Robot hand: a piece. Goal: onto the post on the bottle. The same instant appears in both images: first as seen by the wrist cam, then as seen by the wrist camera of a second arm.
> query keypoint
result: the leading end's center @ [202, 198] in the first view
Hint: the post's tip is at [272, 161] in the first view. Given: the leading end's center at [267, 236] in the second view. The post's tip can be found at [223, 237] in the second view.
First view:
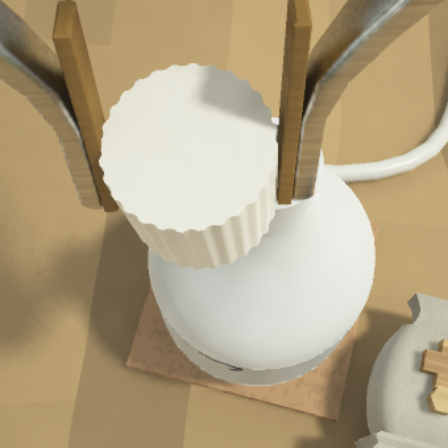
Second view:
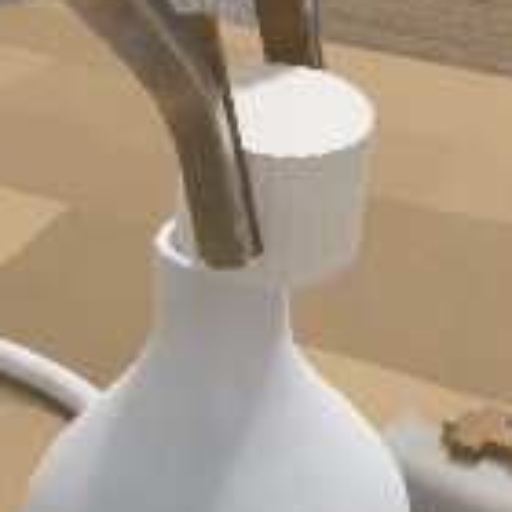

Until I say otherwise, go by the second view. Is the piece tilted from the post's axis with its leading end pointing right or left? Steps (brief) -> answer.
Leading end at [267, 236]
20 mm back along its center line: [279, 111]
If it were straight, that would be at [271, 104]
The difference has a component of 8.7 px right
At about 7.35 px/mm, that's 8.7 / 7.35 = 1.2 mm
Its rear end leans asin(1.2 / 20) = 3° that way, so its leading end points left
So: left
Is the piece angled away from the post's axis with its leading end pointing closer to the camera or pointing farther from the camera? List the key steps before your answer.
If it were straight, the piece would be seen about 62° from end-on
It's seen about 57° from end-on
Its rear end leans 62 - 57 = 5° closer to the camera, so its leading end points farther from the camera
So: farther
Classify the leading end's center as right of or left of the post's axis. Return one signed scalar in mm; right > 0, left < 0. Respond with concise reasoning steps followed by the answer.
Leading end at [267, 236], post at [223, 237]
Gap along the axis ≈ 9.0 mm
Pushed straight on, it lands at [265, 293]
Its miss has a component of 43.1 px right
Scale that way ≈ 6.89 px/mm
Offset = 43.1 / 6.89 = 6.3 mm
So: 6.3
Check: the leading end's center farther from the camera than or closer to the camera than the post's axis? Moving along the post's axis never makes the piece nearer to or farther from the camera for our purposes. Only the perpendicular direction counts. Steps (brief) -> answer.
The second view: leading end at [267, 236], post at [223, 237]
The first view: leading end at [202, 198], post at [272, 161]
Let g be the gap along the axis, d the offset away from the second view's camera, and s the offset to the right in the second view
s ≈ 6.3 mm
In the second view it looks 0.2 mm out along the axis: 0.89 g + 0.47 d - 0.01 s = 0.2
In the first view it looks -11.3 mm across the axis (right is positive): 0.86 d + 0.51 s = -11.3
Solving: g = 9.2 mm, d = -16.9 mm
So: closer
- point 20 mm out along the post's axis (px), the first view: [279, 98]
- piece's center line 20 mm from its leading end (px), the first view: [187, 147]
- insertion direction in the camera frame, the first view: [0.03, 0.27, 0.96]
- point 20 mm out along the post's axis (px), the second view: [226, 114]
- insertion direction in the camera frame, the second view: [-0.06, 0.96, 0.29]
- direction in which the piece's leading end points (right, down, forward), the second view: [-0.12, 0.92, 0.37]
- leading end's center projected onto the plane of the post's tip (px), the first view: [204, 220]
